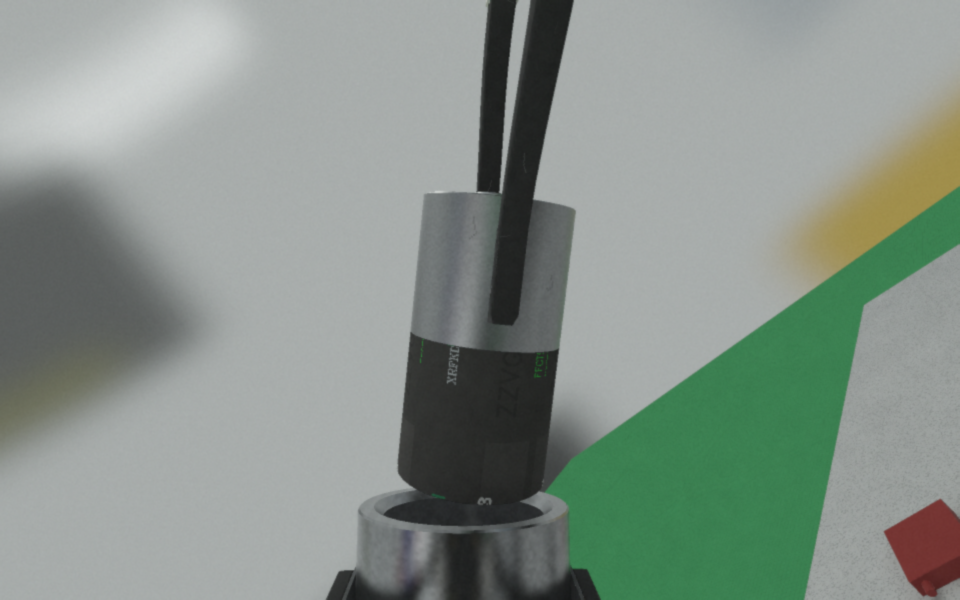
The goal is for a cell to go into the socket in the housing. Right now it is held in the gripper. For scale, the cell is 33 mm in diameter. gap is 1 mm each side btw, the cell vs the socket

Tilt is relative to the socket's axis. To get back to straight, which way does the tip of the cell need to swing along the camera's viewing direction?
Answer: Toward the camera
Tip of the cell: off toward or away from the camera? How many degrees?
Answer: Away, 13°
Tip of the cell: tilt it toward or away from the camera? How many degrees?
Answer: Toward, 13°
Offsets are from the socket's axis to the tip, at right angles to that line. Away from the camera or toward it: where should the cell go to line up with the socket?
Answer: Toward it
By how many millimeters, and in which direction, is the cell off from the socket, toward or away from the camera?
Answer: 2.9 mm away from the camera
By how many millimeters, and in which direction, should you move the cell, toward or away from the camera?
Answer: 2.9 mm toward the camera
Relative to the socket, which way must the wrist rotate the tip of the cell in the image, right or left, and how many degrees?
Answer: Right, 6 degrees
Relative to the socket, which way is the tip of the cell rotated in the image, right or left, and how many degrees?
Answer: Left, 6 degrees
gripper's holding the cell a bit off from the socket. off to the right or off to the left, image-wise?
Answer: to the right
